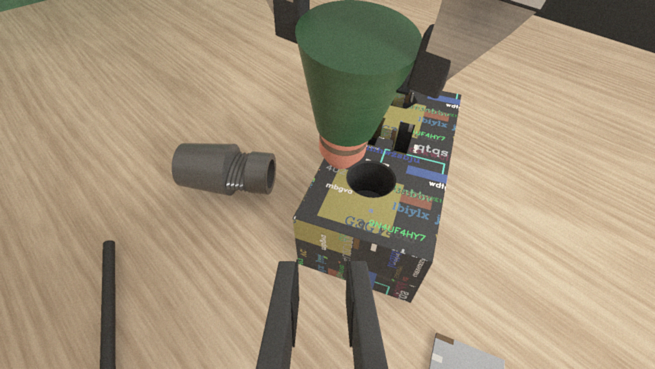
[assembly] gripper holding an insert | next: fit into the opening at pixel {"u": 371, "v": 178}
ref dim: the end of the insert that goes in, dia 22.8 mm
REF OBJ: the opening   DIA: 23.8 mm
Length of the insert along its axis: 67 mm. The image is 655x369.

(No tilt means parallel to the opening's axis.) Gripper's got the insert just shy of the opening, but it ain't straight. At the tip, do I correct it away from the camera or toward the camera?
Toward
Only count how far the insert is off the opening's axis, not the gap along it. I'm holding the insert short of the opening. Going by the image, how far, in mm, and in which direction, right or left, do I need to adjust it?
16.6 mm, right
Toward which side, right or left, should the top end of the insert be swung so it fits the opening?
left
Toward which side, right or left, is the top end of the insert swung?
right
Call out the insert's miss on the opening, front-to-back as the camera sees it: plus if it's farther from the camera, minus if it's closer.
+4.9 mm
